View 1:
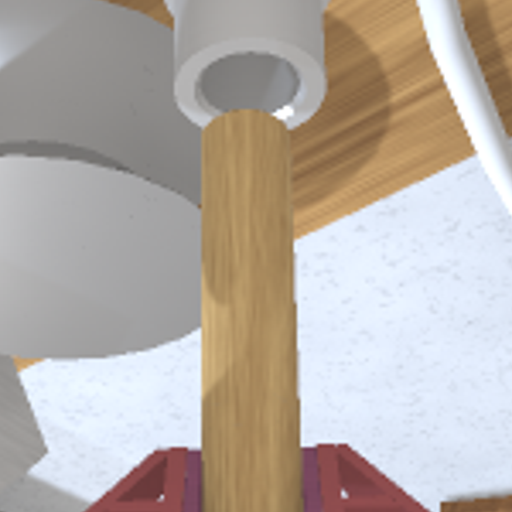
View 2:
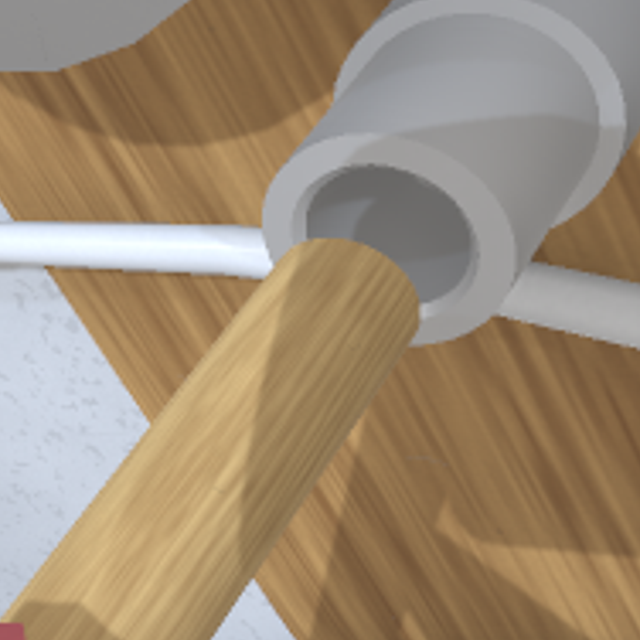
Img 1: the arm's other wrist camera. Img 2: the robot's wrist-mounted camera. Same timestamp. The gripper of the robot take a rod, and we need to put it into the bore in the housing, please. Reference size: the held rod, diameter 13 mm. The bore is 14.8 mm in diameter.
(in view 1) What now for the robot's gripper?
Move the rod 1 mm right. Then guide it straight in.
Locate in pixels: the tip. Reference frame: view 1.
(245, 132)
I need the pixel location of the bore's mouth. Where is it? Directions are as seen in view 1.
(250, 90)
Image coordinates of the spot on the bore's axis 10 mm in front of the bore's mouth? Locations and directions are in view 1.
(251, 147)
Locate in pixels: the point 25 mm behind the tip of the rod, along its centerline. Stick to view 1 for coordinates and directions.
(248, 284)
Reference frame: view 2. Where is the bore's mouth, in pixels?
(380, 245)
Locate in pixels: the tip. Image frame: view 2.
(348, 294)
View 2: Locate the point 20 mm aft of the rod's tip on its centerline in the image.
(236, 448)
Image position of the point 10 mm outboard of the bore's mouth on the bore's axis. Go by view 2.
(330, 315)
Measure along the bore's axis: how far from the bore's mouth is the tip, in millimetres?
8 mm
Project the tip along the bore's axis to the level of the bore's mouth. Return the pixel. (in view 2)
(387, 240)
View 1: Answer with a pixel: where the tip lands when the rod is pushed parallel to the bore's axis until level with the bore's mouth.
(244, 89)
